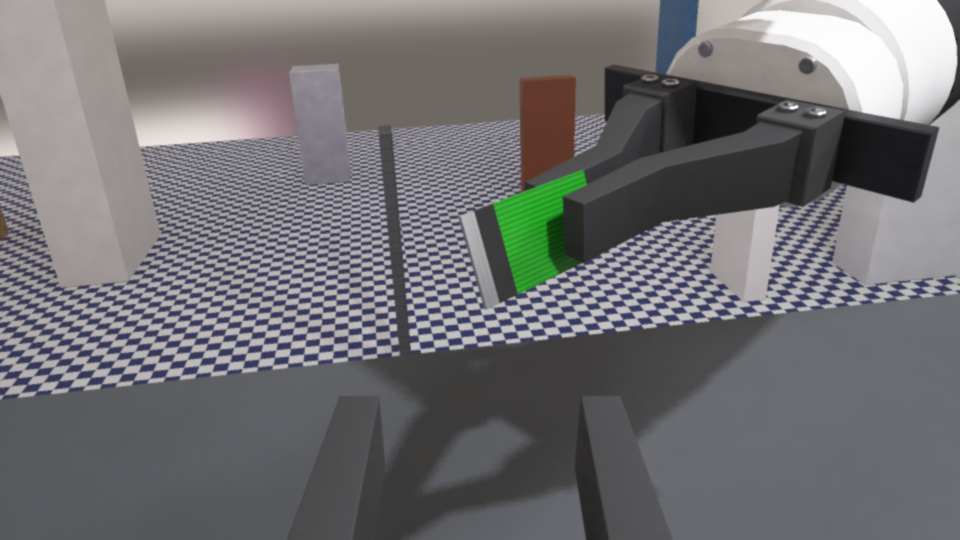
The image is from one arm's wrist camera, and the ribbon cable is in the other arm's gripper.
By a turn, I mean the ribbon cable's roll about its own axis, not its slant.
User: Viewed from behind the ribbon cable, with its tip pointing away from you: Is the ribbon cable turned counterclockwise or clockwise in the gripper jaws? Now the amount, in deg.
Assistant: Clockwise, 21°
